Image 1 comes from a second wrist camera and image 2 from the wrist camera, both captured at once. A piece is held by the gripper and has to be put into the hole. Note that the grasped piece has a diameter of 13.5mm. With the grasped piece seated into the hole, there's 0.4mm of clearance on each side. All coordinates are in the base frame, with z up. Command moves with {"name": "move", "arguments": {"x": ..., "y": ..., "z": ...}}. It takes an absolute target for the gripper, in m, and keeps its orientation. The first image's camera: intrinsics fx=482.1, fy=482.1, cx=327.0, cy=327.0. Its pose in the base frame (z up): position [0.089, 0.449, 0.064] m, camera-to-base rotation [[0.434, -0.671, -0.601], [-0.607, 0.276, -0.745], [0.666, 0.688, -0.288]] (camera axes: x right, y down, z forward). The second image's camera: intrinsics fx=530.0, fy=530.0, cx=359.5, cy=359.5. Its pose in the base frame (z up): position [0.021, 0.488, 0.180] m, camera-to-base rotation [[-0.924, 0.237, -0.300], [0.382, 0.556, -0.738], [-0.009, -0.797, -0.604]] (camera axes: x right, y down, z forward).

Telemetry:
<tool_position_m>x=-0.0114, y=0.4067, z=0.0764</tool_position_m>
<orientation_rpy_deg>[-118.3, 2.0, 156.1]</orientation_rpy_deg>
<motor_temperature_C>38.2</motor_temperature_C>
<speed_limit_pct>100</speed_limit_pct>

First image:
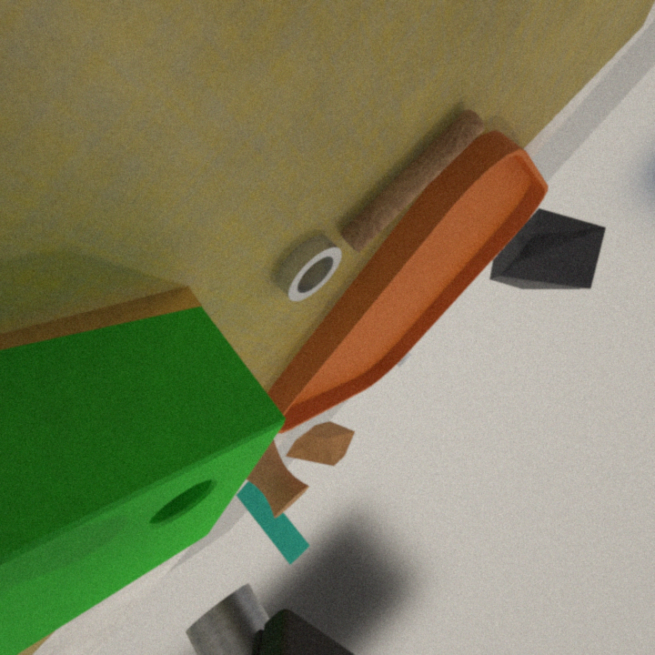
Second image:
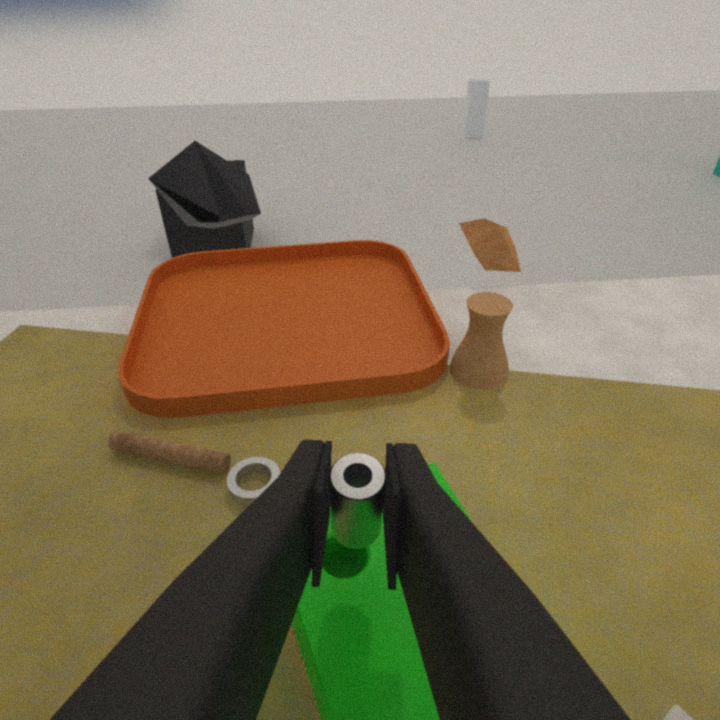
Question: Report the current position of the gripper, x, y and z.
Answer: x=-0.0114, y=0.4067, z=0.0764
